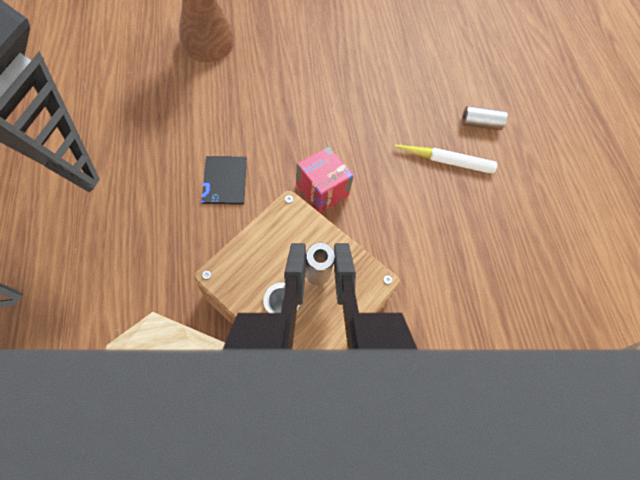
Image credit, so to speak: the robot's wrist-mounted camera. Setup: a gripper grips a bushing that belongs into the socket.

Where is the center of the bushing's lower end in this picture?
(318, 272)
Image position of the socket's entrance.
(281, 299)
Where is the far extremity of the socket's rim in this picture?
(283, 286)
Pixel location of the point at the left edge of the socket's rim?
(268, 298)
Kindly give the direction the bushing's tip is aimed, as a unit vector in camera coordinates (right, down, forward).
[-0.05, 0.35, 0.94]
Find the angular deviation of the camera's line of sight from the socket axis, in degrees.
17
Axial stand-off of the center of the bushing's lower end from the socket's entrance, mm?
3.8 mm
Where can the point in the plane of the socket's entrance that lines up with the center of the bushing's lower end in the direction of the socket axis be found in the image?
(317, 275)
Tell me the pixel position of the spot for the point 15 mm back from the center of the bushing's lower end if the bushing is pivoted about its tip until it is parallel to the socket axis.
(320, 260)
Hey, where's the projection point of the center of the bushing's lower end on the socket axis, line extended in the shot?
(281, 296)
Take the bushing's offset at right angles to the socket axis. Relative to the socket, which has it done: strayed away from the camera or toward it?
away
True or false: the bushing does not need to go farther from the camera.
True
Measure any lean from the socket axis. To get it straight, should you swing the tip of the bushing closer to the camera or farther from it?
closer
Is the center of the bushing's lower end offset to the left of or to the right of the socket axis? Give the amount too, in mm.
15.6 mm right
